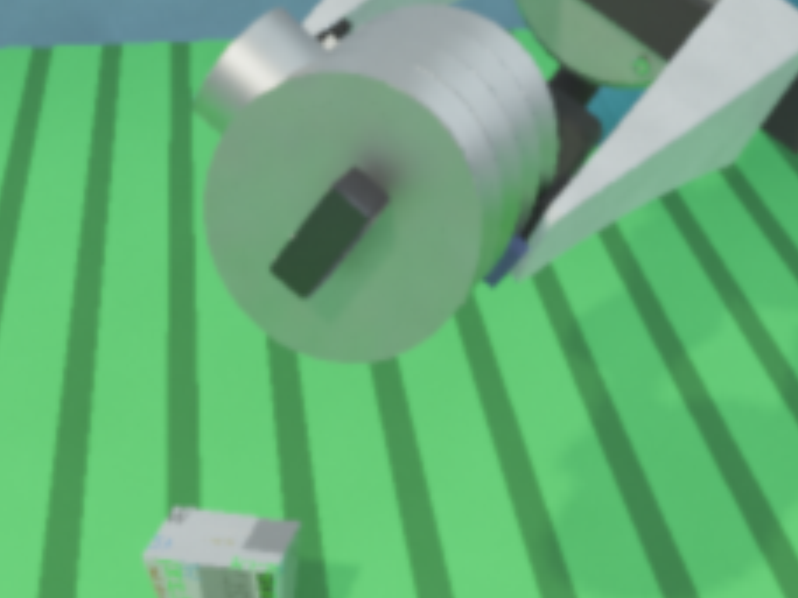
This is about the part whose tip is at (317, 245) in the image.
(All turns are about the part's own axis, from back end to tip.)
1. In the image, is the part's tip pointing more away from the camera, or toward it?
Toward
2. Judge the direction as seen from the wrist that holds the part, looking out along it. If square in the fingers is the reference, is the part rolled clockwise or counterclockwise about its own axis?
Counterclockwise
